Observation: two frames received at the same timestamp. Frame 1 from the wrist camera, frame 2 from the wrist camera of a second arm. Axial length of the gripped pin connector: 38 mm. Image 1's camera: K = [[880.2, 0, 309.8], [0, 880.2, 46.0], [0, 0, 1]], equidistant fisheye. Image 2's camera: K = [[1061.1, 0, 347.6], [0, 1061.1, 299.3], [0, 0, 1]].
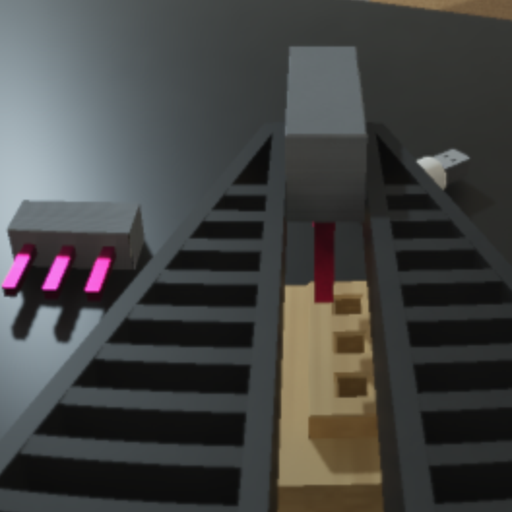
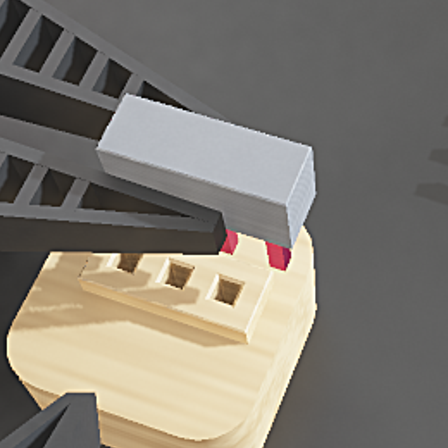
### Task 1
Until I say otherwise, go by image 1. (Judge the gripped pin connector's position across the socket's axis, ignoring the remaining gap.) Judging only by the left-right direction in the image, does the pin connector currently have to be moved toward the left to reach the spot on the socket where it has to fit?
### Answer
No

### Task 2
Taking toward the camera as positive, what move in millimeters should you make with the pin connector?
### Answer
11.7 mm
